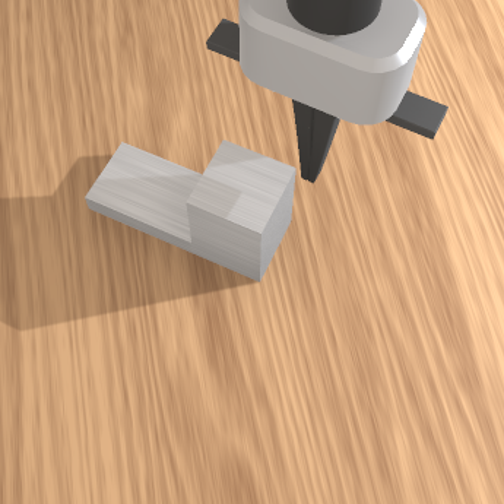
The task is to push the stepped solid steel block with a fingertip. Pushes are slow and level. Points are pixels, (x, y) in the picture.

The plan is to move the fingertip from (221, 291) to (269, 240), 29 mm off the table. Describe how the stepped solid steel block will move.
It slides, and turns counterclockwise by about 15° (seen from above).
